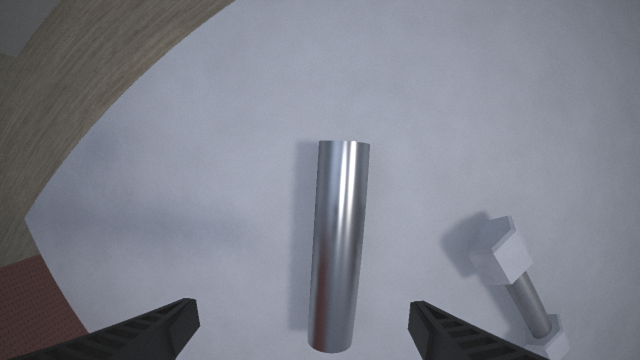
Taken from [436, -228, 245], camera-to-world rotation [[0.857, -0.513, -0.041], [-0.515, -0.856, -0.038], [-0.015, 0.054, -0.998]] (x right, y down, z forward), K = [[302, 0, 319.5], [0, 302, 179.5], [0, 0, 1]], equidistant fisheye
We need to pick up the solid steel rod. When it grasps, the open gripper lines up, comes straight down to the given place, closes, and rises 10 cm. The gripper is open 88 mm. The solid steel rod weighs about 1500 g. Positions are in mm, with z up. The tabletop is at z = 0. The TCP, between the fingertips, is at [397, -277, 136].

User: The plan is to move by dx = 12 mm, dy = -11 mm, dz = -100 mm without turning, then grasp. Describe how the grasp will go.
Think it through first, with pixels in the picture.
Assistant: Open fingertips: [273, 254] and [394, 252]
Their height above the table: 36 mm
Way in: clear.
The fingers overlap it by 2 mm from their tips.
They meet a corner or a slope.
That's too steep for friction to hold.
Answer: It slips out as the fingers close.
